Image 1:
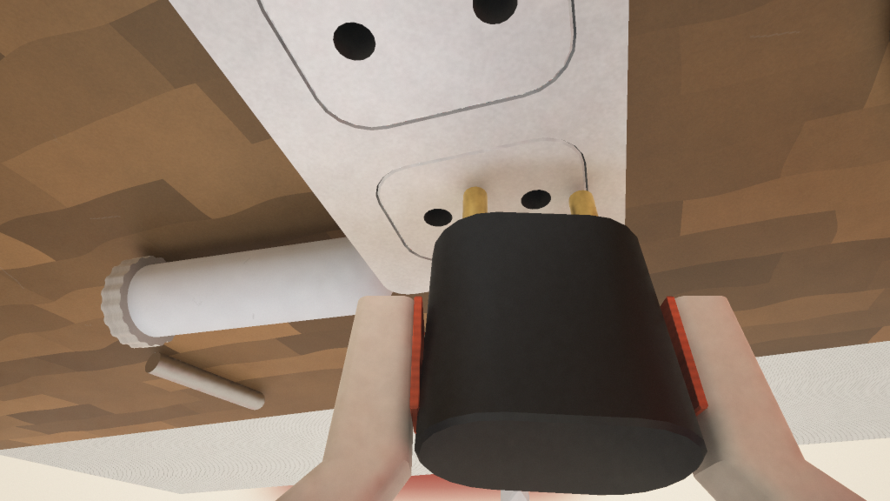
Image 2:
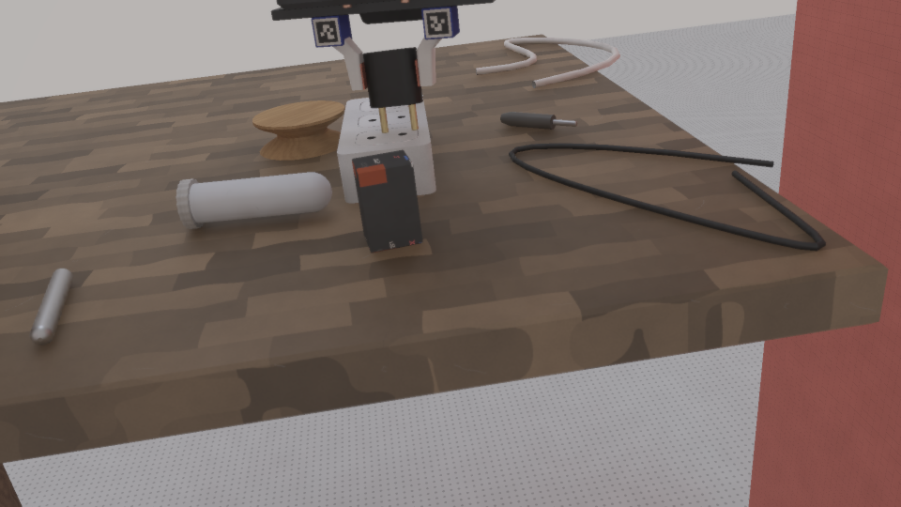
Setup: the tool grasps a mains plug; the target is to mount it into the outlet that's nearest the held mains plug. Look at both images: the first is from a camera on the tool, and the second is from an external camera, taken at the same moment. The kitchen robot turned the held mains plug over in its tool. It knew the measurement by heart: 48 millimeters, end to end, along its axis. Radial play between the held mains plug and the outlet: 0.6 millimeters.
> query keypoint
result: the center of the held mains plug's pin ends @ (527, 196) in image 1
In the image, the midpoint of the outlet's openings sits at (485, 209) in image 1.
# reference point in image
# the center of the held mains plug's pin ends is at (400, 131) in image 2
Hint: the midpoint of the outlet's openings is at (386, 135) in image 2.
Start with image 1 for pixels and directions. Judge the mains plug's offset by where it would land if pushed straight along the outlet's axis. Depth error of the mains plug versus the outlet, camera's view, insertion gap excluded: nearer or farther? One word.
nearer
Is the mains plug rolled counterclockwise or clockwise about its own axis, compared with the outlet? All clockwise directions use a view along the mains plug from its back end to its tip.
Clockwise
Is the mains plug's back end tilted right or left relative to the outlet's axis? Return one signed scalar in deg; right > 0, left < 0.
-1.4
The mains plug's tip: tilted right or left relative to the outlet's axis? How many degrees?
Right, 1.4°
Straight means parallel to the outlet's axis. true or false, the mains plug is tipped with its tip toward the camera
false
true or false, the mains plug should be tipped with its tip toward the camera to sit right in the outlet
true
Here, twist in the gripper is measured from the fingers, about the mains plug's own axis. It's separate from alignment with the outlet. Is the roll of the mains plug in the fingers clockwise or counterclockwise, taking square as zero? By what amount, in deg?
Clockwise, 0.2°
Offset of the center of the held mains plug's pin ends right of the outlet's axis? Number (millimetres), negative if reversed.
+7.9
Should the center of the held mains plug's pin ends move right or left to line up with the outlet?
Left
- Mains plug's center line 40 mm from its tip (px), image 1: (549, 396)
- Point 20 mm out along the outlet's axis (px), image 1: (492, 301)
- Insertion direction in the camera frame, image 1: [-0.01, -0.82, 0.57]
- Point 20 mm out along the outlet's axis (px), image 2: (382, 103)
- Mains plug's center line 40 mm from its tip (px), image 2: (391, 64)
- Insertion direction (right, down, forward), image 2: [0.10, 0.90, 0.43]
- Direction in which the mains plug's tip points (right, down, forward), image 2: [0.11, 0.96, 0.25]
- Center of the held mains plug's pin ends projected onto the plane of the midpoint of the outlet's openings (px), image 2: (400, 133)
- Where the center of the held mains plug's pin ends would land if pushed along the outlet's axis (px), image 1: (527, 192)
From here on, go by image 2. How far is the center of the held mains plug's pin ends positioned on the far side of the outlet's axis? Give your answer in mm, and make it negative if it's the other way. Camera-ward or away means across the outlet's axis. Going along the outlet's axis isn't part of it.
+2.3
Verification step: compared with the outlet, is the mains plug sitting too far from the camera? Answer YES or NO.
YES
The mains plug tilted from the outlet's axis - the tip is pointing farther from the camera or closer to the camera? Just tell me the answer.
Closer
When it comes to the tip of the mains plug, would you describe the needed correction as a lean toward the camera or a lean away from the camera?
Away
